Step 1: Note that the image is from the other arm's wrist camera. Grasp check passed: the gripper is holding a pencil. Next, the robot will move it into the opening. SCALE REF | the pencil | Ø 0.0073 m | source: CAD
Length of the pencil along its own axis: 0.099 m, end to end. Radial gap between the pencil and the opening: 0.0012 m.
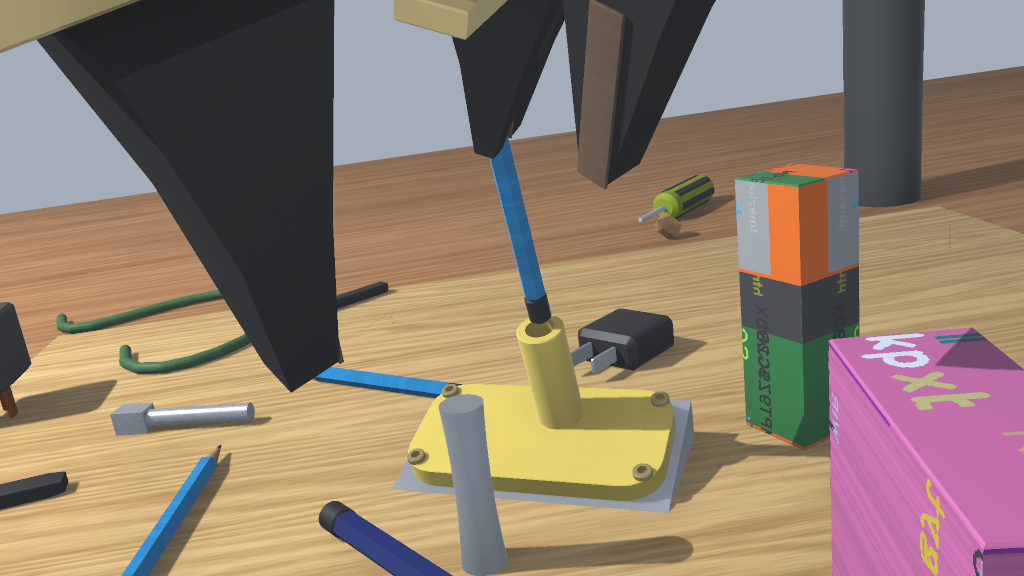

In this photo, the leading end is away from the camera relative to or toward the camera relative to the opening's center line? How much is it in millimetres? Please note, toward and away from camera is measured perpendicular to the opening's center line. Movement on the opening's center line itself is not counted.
Away, 2.3 mm
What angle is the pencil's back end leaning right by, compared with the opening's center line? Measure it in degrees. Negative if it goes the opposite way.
0.0
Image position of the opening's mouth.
(539, 328)
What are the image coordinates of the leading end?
(540, 319)
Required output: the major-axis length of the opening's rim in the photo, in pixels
30 px
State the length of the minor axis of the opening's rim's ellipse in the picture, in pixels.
17 px
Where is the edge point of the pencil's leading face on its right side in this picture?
(548, 317)
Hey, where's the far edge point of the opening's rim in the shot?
(537, 319)
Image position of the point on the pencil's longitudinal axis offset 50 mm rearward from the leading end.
(507, 183)
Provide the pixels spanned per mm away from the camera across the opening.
1.8
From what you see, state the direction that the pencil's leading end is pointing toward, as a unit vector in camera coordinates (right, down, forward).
[0.21, 0.82, 0.54]
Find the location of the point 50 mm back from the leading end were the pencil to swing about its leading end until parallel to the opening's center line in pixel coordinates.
(507, 183)
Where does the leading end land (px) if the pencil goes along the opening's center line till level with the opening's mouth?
(542, 323)
